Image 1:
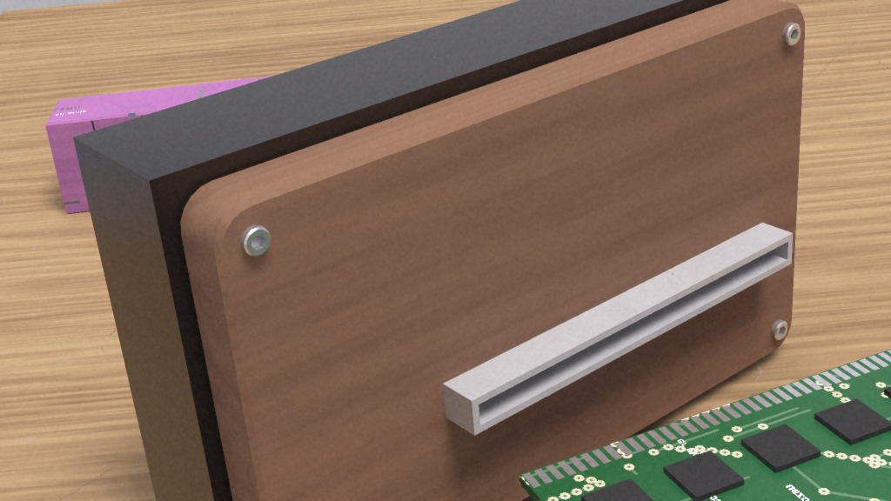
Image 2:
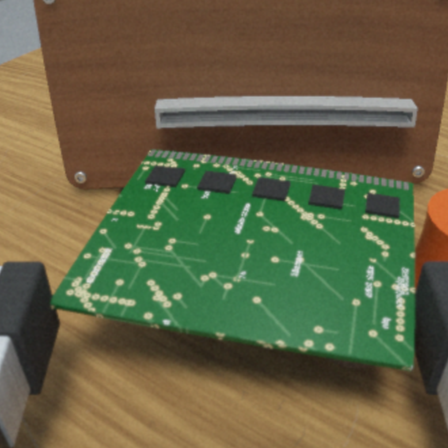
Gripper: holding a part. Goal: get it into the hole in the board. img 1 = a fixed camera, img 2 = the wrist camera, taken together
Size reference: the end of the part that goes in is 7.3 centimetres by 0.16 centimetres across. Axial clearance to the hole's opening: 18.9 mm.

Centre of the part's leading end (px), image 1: [720, 410]
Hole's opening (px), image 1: [648, 325]
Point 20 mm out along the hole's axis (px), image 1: [742, 368]
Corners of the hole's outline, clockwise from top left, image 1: [478, 404], [788, 241], [787, 259], [480, 425]
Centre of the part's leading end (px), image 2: [278, 165]
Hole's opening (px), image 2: [288, 115]
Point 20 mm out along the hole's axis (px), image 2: [294, 146]
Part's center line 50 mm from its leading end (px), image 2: [237, 287]
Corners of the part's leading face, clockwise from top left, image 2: [156, 149], [407, 181], [406, 186], [156, 154]
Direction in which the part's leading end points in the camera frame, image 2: [0.23, -0.68, 0.69]
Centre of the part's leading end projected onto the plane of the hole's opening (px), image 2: [274, 134]
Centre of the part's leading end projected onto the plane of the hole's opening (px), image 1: [633, 366]
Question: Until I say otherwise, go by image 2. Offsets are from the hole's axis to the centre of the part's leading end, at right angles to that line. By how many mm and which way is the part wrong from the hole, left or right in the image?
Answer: 4.9 mm left
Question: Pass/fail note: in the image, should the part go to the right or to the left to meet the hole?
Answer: To the right
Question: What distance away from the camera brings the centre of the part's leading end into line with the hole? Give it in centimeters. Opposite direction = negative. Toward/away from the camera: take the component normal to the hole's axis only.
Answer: -0.58
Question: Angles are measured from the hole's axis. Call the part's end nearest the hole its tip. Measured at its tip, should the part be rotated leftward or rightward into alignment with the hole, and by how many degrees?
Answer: Leftward, 13°
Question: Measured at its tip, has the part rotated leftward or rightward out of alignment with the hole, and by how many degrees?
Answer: Rightward, 13°
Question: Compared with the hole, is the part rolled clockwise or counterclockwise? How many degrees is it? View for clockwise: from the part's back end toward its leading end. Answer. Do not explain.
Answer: Clockwise, 1 degree
